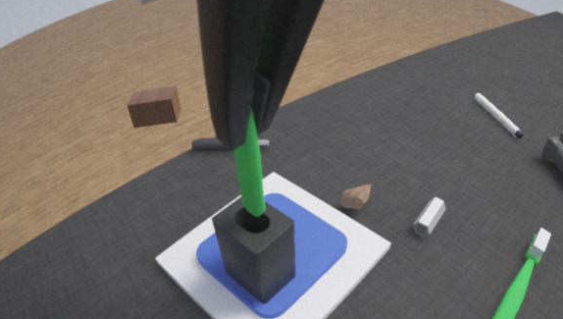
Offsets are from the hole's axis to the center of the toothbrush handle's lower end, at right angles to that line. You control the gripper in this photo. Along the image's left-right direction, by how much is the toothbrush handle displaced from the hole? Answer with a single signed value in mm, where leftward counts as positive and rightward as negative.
-1.6 mm

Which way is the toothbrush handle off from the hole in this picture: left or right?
right
